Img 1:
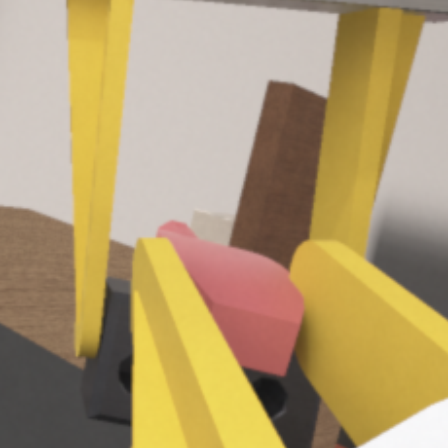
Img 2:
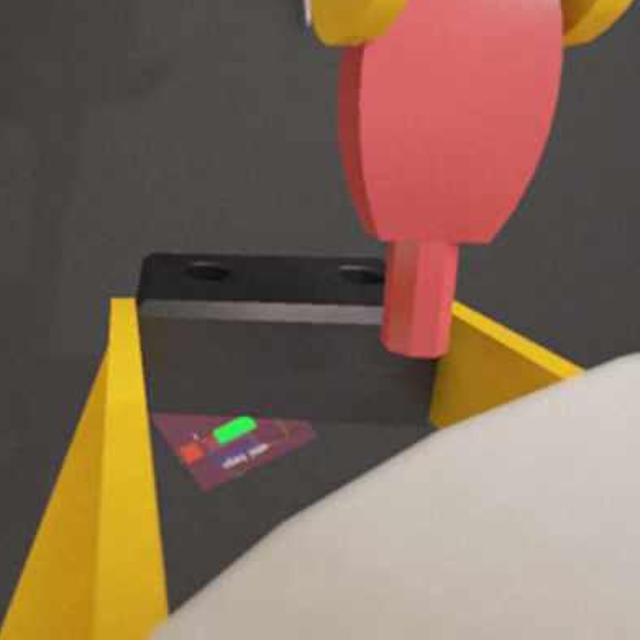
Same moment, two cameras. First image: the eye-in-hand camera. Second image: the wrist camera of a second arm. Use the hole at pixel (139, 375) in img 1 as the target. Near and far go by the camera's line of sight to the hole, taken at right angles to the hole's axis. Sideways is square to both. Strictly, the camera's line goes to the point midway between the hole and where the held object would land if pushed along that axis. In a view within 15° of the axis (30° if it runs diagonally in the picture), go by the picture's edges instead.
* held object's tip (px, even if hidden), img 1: [173, 238]
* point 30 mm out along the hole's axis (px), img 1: [163, 421]
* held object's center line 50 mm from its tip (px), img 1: [228, 312]
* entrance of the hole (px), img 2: [360, 275]
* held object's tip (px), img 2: [413, 347]
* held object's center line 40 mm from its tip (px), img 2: [437, 83]
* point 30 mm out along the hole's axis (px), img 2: [378, 132]
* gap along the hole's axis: 1.5 mm
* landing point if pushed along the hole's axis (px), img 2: [411, 355]
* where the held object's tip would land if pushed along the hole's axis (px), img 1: [172, 237]
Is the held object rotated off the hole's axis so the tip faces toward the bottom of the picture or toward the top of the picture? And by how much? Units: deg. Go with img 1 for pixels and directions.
up, 8 deg
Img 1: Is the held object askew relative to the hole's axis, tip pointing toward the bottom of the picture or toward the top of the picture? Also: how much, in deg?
up, 8 deg
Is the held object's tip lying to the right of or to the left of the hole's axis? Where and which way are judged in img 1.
right
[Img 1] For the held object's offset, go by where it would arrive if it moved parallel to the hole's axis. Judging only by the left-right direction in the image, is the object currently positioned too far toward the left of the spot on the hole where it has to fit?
No
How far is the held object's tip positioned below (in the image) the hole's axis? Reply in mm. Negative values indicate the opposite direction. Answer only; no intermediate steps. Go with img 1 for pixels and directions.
-33.8
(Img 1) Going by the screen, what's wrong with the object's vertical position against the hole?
It's high
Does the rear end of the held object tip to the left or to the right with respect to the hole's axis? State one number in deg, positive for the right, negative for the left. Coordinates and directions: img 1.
-1
